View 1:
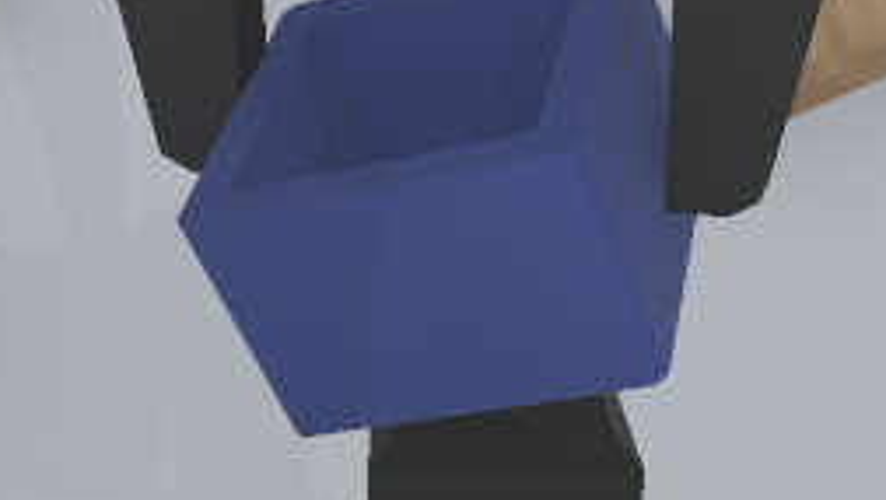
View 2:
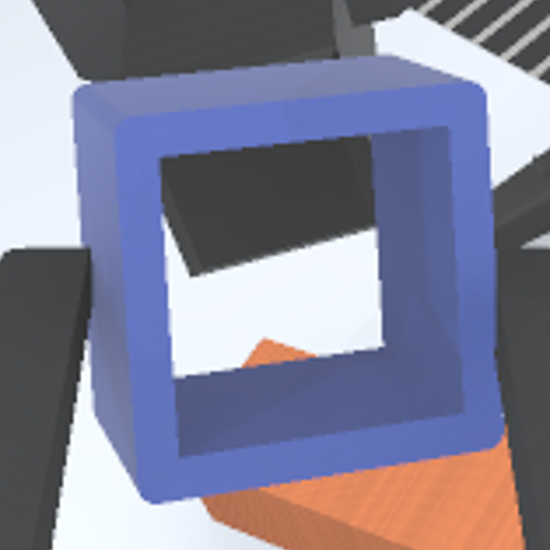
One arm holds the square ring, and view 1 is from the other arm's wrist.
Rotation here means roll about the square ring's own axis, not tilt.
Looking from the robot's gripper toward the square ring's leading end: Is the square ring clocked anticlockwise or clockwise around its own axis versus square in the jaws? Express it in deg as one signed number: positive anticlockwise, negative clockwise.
4
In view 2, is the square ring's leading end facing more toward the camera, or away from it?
away
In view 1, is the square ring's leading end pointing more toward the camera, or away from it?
away
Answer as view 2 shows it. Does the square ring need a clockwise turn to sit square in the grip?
yes
